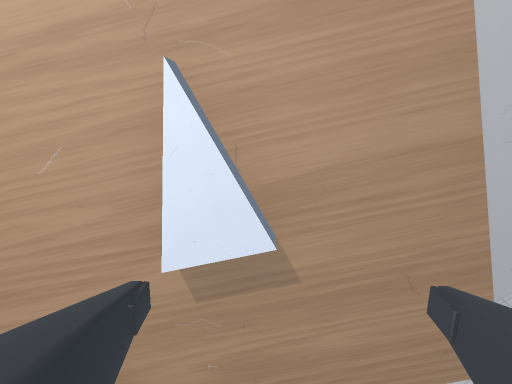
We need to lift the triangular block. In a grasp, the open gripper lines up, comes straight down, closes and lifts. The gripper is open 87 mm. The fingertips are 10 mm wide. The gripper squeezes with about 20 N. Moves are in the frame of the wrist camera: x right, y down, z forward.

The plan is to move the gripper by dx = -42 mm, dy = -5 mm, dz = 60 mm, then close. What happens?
It's held firmly, and lifts cleanly.

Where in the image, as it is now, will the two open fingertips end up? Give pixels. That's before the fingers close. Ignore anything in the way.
[101, 247] and [280, 250]

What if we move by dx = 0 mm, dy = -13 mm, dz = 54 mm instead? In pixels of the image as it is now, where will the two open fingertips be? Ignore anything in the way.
[185, 232] and [370, 235]

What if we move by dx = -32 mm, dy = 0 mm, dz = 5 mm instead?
[58, 289] and [322, 294]

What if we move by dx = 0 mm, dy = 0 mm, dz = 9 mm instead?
[158, 286] and [415, 291]
